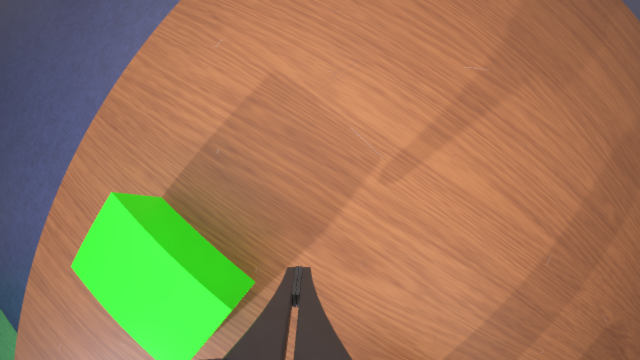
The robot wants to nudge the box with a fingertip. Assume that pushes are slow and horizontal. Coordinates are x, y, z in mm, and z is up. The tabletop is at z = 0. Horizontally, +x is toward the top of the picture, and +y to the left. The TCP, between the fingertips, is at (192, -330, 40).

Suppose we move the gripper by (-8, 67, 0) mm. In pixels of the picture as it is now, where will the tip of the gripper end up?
(187, 279)

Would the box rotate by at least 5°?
Yes
